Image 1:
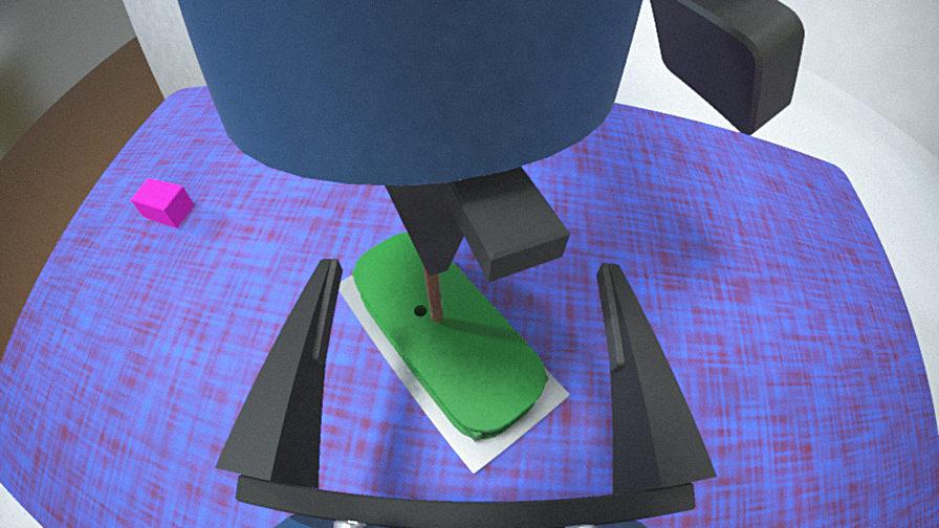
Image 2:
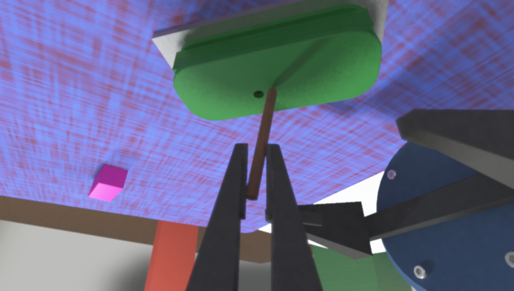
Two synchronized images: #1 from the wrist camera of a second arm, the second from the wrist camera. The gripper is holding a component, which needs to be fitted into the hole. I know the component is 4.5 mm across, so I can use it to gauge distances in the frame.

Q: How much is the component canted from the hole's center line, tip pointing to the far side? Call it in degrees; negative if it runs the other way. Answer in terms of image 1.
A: -9.9
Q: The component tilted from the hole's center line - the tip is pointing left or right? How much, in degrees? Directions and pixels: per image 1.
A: right, 0.9°
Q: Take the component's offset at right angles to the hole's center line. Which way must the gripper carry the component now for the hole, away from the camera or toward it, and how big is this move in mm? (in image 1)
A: Away from the camera, 5 mm.
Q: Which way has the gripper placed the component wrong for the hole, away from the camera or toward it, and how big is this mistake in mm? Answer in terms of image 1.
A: Toward the camera, 5 mm.
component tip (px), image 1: (437, 320)
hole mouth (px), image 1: (420, 310)
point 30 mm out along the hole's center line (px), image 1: (412, 265)
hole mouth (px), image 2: (258, 94)
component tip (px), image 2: (273, 87)
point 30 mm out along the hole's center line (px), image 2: (258, 150)
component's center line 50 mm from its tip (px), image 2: (252, 189)
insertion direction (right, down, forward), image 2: [0.00, -0.84, 0.54]
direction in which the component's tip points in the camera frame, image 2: [0.17, -0.82, 0.55]
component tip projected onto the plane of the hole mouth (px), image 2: (273, 87)
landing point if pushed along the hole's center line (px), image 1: (437, 321)
